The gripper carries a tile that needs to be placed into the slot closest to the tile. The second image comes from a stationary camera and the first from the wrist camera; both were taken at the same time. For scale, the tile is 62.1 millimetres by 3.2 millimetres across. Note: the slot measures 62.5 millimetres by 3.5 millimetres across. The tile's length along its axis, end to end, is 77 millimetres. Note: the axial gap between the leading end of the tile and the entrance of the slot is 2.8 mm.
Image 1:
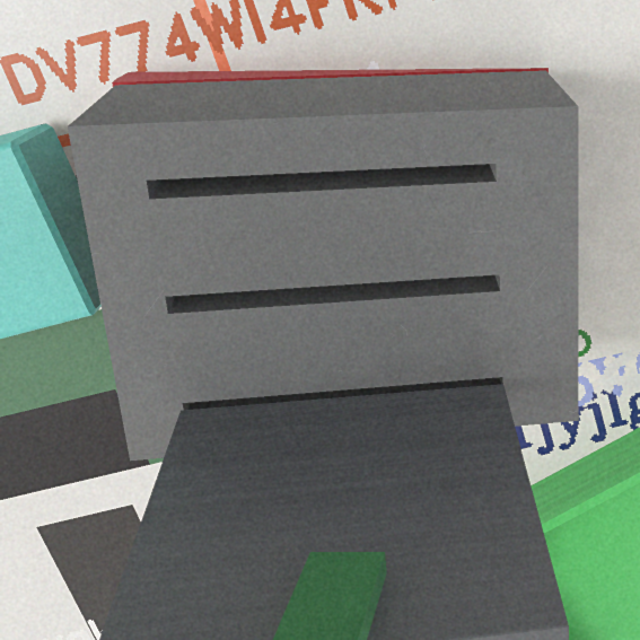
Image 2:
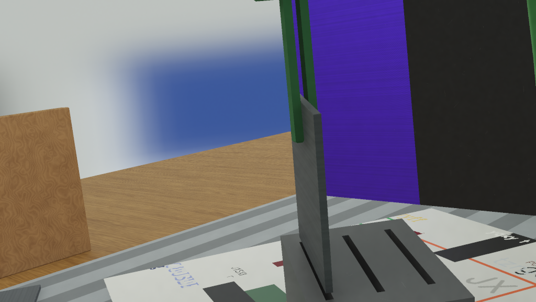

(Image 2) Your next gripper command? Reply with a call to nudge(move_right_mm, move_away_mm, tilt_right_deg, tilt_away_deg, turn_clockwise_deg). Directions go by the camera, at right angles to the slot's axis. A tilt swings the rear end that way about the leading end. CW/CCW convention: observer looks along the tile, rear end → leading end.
nudge(-0.1, -0.1, -1, 0, 0)
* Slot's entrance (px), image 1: (347, 397)
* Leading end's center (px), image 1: (346, 403)
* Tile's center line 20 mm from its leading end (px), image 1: (344, 453)
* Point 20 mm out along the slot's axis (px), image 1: (345, 446)
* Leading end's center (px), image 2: (314, 262)
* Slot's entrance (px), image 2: (314, 267)
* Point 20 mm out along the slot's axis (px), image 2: (311, 227)
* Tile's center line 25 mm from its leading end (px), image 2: (310, 211)
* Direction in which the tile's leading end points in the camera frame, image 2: [0.09, 0.96, 0.27]
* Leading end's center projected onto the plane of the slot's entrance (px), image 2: (315, 267)
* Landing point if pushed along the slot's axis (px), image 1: (346, 397)
